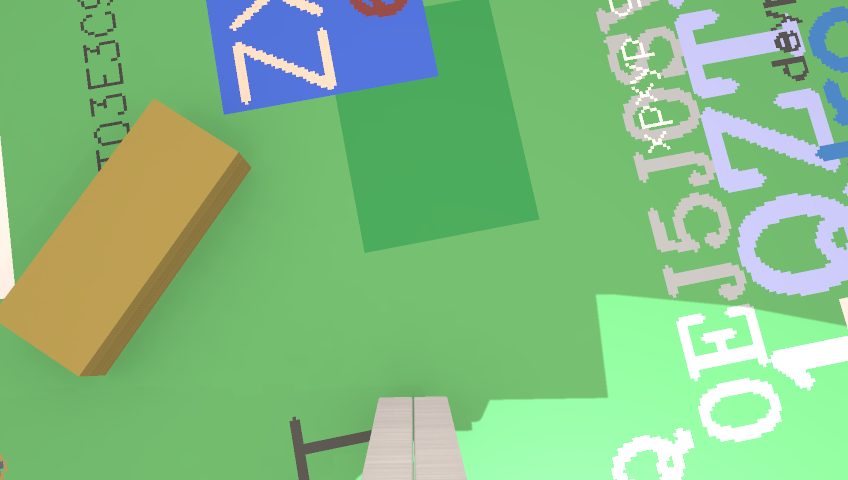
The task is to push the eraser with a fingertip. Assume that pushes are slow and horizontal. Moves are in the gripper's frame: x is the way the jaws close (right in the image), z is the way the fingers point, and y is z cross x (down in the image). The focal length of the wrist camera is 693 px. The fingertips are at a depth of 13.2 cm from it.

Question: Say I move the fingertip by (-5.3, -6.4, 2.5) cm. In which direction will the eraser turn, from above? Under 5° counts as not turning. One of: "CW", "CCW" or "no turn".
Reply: CCW

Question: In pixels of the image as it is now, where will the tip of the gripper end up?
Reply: (152, 85)

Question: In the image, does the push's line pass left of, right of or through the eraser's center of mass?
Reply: Right of it
